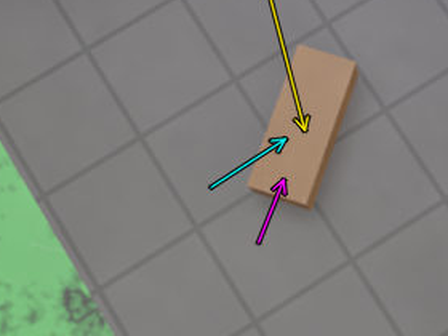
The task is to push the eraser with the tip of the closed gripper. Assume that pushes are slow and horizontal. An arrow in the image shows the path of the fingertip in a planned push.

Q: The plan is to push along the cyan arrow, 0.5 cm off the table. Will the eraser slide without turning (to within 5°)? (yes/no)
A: no
